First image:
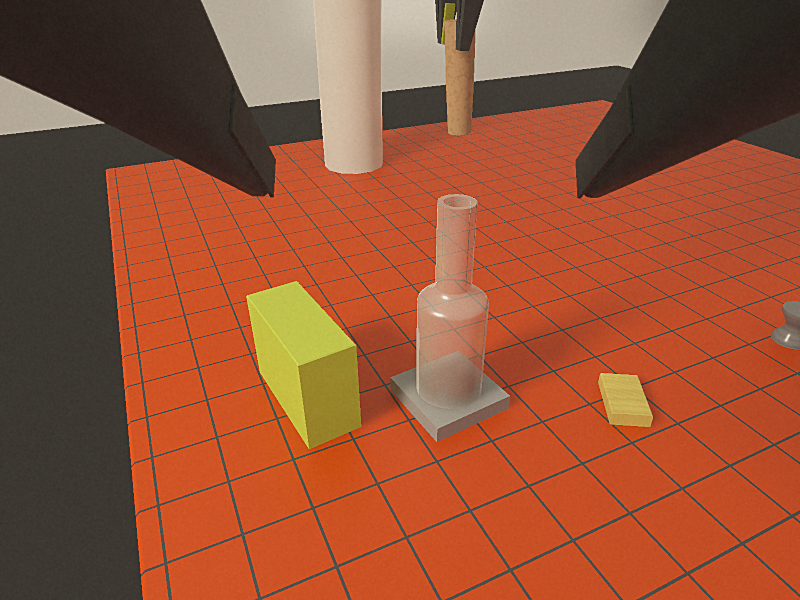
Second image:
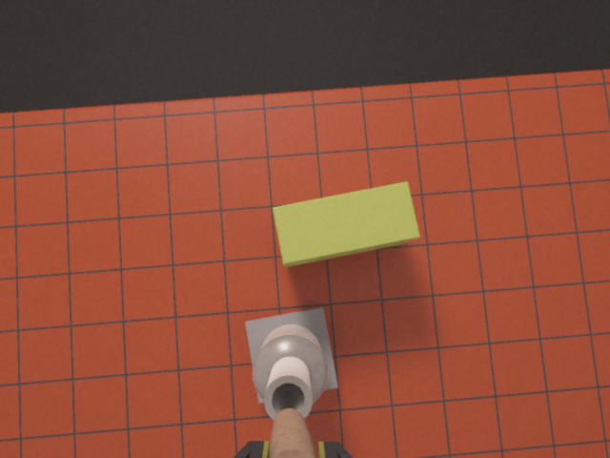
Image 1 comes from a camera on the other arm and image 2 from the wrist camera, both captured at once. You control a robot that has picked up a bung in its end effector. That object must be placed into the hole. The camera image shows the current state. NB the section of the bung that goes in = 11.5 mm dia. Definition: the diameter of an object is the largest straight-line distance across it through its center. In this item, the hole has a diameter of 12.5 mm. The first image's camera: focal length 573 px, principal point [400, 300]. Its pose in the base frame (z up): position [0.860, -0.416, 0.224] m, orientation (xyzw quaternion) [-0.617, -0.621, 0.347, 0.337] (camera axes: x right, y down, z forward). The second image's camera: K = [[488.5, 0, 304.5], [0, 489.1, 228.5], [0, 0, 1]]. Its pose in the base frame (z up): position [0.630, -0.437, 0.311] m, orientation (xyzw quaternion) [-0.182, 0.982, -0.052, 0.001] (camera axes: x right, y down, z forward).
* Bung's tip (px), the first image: [459, 132]
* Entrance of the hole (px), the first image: [457, 201]
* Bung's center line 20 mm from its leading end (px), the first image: [459, 82]
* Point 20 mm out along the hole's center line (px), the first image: [459, 158]
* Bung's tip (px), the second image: [289, 424]
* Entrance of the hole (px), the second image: [288, 400]
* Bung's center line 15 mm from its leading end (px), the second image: [290, 439]
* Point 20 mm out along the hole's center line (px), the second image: [287, 415]
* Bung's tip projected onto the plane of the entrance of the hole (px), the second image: [290, 400]
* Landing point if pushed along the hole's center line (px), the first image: [456, 200]

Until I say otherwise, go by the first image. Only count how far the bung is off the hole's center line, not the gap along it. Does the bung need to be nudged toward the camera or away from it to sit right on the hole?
Toward it

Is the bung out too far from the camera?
Yes

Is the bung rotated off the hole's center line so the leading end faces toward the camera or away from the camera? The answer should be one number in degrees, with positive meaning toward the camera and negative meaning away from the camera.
1

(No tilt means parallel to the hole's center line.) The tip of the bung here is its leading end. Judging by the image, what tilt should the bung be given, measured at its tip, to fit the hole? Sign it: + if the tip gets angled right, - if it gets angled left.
-2°

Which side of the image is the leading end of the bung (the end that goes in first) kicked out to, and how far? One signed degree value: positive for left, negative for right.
-2°

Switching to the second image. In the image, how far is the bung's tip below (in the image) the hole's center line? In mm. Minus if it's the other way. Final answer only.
-0.1

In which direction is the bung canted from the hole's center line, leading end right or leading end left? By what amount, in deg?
2° left

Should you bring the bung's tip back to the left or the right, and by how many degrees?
The right, 2°

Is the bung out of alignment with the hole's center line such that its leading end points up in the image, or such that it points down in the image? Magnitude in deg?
1° down
